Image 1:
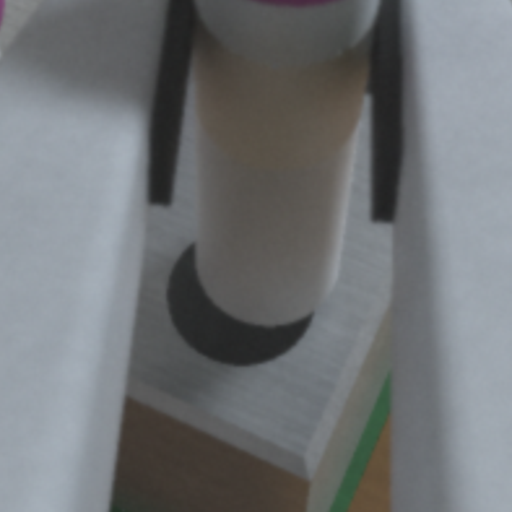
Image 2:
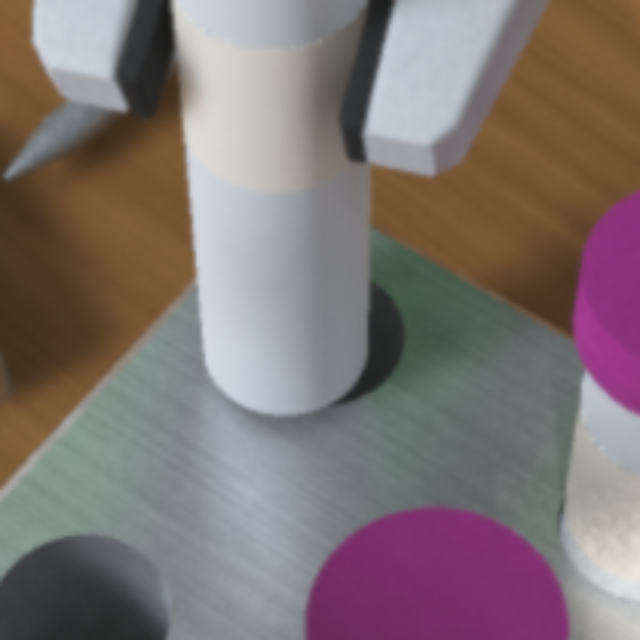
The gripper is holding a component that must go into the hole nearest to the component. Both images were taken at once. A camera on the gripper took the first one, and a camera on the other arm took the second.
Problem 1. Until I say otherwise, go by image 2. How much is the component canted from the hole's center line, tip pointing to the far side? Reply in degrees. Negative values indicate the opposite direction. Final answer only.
0
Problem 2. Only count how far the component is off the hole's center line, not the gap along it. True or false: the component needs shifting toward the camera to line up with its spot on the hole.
False
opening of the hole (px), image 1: [241, 294]
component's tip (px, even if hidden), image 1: [267, 262]
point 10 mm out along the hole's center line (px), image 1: [243, 250]
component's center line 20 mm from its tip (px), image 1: [273, 167]
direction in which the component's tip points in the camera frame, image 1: [-0.01, 0.61, 0.80]
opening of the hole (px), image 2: [321, 335]
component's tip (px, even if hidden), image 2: [286, 352]
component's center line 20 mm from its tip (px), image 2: [281, 217]
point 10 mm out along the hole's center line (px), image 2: [320, 270]
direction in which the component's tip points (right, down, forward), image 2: [-0.03, 0.57, 0.82]
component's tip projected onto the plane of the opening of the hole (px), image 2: [286, 358]
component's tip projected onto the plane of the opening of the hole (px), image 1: [266, 267]
